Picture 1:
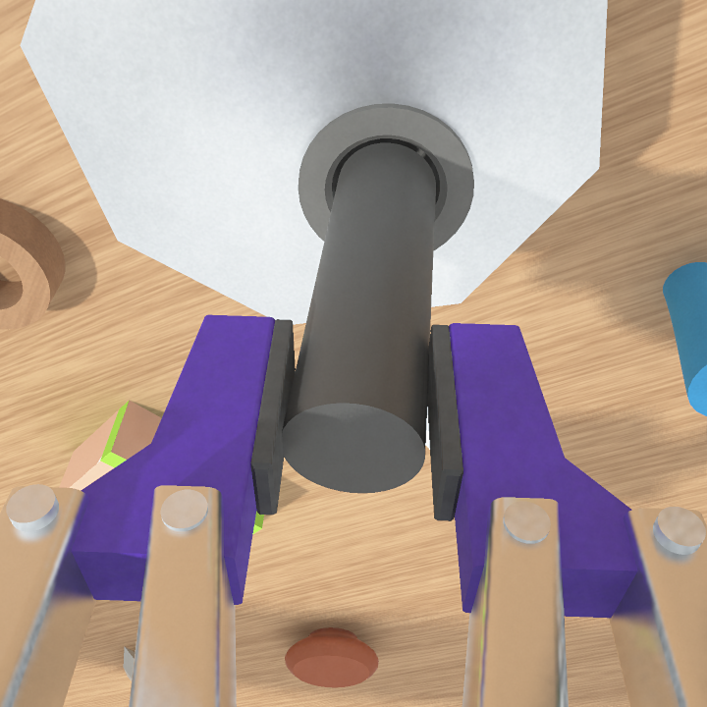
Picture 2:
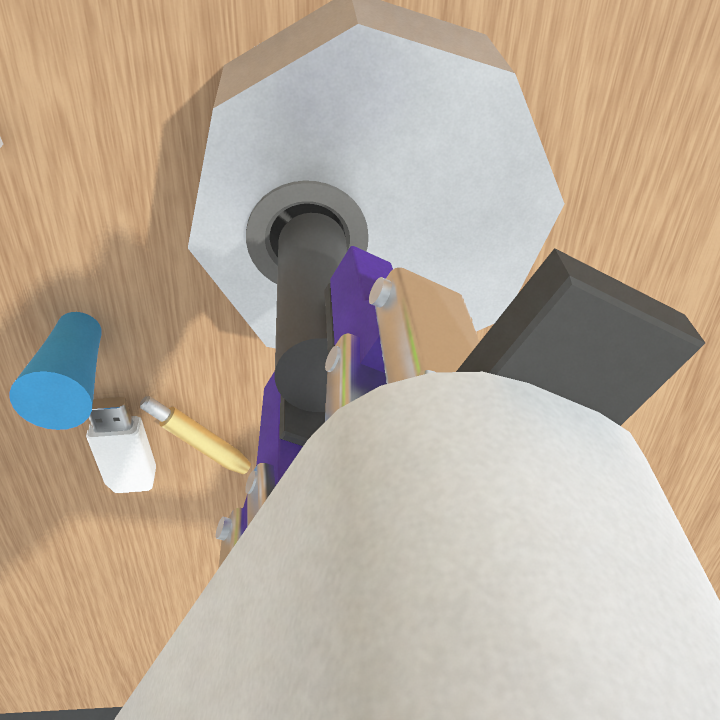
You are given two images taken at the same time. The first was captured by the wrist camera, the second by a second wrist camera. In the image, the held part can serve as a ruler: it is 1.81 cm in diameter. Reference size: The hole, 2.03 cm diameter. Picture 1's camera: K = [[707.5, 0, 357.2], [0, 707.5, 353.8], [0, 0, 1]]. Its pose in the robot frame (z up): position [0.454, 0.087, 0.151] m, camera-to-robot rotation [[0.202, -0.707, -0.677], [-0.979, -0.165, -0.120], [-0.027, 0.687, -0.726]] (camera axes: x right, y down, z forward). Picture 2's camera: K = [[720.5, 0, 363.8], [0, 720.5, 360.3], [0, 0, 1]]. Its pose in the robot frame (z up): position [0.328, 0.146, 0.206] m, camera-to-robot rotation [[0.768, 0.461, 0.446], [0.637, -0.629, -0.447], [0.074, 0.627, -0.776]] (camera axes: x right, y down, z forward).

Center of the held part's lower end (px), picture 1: (386, 187)
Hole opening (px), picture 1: (385, 192)
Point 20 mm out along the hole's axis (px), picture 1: (386, 255)
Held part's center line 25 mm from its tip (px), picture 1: (375, 272)
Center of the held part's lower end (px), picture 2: (312, 244)
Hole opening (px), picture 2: (307, 240)
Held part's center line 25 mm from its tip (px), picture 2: (315, 289)
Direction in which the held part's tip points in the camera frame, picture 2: [-0.09, -0.56, 0.82]
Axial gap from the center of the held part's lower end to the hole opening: 0.1 cm
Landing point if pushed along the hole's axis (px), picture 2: (312, 242)
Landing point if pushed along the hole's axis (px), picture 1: (386, 185)
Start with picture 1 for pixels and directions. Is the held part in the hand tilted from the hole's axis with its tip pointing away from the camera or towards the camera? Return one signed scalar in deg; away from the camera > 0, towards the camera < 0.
-1
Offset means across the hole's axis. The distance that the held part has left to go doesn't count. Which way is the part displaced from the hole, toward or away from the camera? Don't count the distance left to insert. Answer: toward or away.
toward
